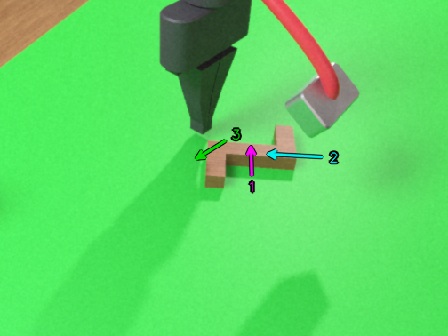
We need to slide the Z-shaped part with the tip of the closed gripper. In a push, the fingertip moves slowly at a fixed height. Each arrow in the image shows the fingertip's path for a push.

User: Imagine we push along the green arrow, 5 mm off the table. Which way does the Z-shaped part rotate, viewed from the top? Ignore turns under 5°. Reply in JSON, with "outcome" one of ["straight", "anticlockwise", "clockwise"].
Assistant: {"outcome": "anticlockwise"}
